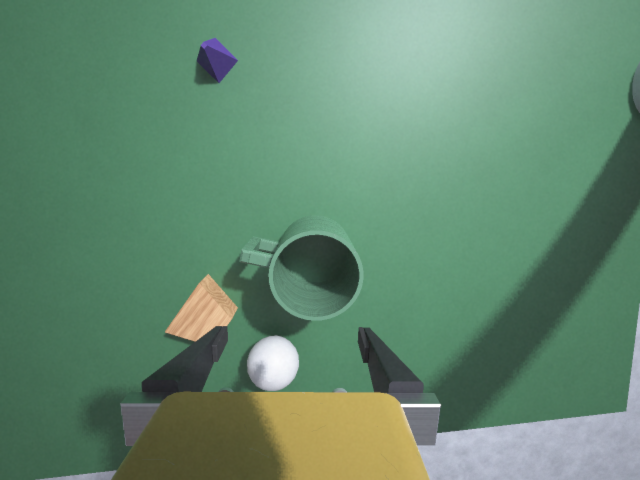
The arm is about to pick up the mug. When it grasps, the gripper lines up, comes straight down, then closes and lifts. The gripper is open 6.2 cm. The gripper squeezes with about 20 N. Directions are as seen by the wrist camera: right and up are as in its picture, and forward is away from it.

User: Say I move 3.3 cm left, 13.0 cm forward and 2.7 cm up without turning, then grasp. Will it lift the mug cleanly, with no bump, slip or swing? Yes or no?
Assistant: Yes

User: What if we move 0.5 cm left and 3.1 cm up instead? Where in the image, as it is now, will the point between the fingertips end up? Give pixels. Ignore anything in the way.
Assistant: (282, 268)

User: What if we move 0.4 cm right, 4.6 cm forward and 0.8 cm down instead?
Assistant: (306, 324)

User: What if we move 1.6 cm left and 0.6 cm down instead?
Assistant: (260, 345)

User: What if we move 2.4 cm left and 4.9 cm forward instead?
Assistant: (262, 310)
